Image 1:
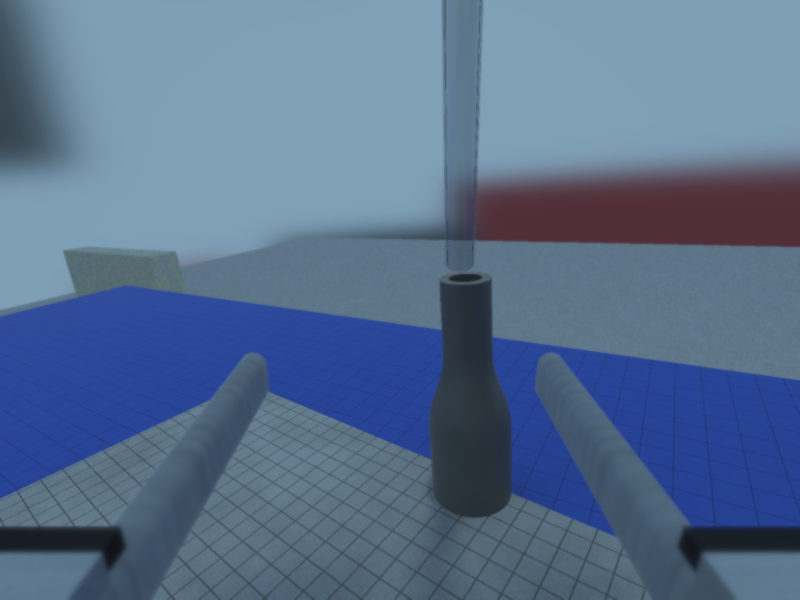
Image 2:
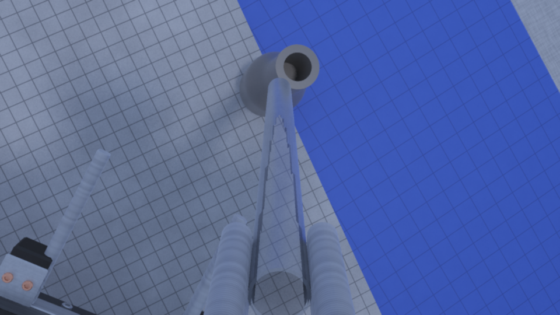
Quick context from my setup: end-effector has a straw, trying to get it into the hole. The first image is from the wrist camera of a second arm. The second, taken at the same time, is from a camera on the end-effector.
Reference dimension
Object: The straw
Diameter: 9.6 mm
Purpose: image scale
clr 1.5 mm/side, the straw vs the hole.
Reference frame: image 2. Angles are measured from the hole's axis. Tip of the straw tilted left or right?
Right

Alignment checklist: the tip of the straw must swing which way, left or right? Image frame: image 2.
left

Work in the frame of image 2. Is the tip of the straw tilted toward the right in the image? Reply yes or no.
yes

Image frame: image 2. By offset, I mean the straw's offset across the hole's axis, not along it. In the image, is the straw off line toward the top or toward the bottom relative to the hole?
Toward the bottom

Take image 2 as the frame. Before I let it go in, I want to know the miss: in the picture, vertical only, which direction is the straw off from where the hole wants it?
Down

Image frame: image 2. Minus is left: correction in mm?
9.5 mm

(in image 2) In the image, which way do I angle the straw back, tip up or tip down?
Tip down

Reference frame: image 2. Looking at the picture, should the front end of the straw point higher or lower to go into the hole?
lower
